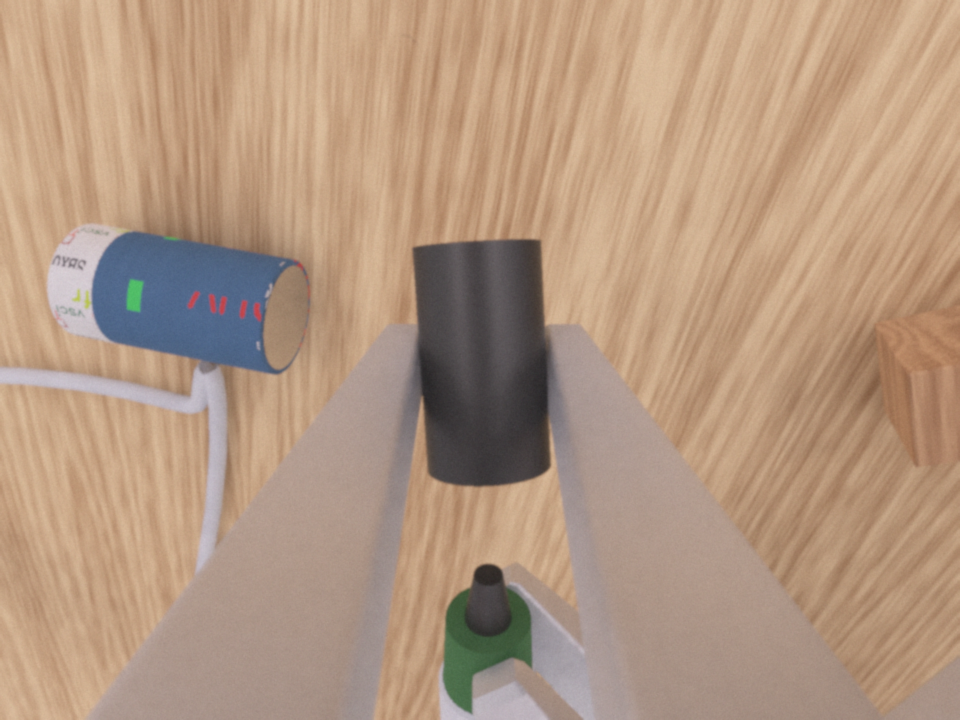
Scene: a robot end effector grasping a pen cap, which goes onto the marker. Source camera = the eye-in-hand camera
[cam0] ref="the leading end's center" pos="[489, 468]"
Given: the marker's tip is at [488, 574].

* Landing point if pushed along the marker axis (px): [489, 539]

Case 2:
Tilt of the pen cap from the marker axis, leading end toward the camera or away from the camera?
Toward

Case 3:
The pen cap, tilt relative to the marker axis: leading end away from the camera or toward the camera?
Toward
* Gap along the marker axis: 14.8 mm
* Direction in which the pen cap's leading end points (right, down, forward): [0.06, 0.99, 0.13]
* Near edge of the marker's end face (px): [488, 585]

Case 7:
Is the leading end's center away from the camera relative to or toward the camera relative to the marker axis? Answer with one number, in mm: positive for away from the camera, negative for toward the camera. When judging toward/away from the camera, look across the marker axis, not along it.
+7.7

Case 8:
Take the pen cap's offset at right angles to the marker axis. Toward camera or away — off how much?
7.7 mm away from the camera.
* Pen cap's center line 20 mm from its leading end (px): [482, 340]
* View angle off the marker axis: 44°

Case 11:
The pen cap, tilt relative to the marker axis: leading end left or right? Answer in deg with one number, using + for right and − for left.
+3

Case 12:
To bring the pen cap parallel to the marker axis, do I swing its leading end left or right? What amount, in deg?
Left, 3°
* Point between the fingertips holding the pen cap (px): [483, 347]
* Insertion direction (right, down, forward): [0.00, 0.87, 0.49]
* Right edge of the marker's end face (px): [503, 574]
